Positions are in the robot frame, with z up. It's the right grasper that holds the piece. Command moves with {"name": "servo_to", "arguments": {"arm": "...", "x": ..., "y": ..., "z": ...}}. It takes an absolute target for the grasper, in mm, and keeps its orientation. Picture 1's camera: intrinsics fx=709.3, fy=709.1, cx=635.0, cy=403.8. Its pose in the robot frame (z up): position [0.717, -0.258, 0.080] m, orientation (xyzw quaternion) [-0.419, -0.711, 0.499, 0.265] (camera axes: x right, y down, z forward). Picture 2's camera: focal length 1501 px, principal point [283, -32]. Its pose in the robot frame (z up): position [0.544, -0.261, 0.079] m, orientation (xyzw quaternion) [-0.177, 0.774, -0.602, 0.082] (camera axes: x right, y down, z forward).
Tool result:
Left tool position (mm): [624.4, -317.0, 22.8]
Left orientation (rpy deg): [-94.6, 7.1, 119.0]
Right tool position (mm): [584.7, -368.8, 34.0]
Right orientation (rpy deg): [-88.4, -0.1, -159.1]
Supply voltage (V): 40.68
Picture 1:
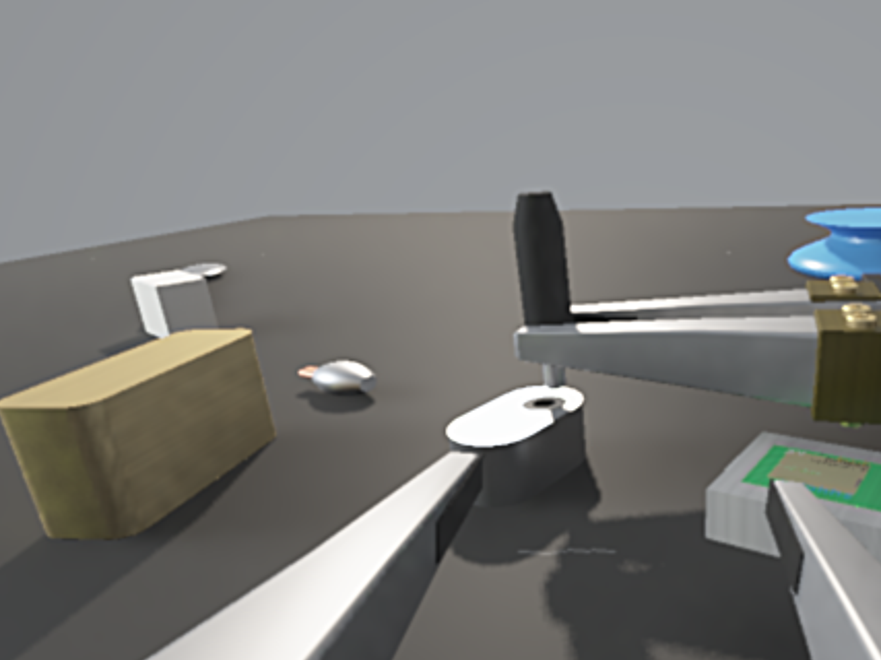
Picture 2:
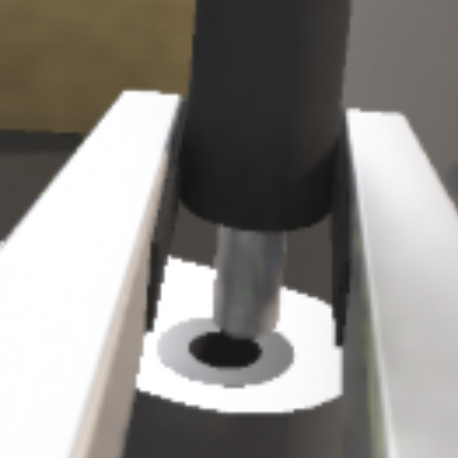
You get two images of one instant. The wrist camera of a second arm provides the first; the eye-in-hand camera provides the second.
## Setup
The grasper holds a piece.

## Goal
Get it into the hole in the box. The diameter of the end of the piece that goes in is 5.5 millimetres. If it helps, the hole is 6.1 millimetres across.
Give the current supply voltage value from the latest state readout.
40.68 V
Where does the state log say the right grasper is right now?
[584.7, -368.8, 34.0]
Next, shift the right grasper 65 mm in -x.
{"name": "servo_to", "arguments": {"arm": "right", "x": 519.7, "y": -368.8, "z": 34.0}}
